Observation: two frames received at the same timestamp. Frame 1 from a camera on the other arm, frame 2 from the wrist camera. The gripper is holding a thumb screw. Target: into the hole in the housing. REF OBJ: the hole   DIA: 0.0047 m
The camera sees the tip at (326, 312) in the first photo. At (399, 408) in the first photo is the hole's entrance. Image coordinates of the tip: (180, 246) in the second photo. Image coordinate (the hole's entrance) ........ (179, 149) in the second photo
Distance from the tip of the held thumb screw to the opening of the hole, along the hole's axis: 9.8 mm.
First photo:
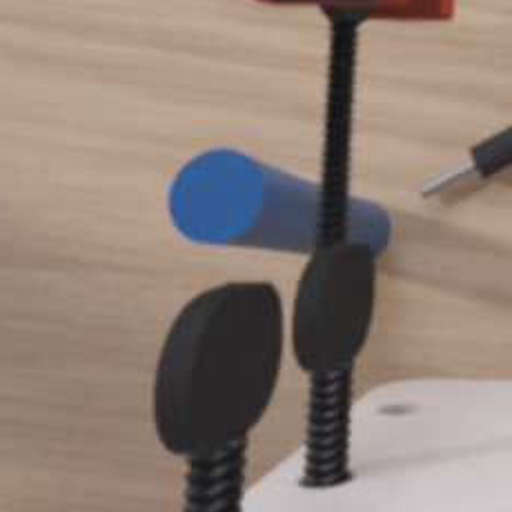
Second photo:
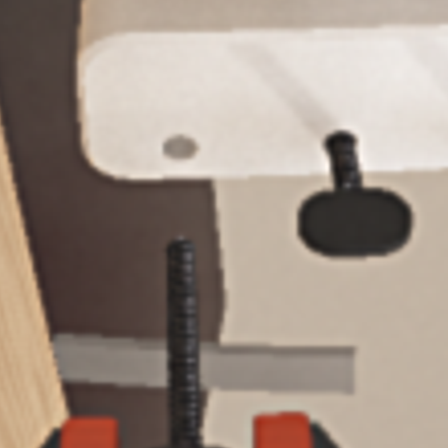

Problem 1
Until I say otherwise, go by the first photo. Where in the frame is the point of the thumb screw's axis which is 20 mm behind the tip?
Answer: (338, 127)

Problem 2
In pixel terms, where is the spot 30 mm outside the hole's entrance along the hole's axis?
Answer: (413, 125)

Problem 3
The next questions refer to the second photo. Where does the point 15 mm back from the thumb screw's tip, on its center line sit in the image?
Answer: (183, 335)

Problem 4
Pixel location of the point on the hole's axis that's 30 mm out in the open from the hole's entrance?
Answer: (185, 326)

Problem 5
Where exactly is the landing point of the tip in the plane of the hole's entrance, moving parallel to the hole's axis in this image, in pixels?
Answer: (179, 194)

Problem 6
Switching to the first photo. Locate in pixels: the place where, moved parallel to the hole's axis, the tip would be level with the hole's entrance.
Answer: (321, 406)

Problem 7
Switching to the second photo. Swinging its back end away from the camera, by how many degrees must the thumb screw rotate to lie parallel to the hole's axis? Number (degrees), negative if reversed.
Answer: 0.0

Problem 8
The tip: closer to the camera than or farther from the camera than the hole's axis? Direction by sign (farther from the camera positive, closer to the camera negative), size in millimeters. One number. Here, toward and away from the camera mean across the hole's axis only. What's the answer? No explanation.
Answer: +8.7

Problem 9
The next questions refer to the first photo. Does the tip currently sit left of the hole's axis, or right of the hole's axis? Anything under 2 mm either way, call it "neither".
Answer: left
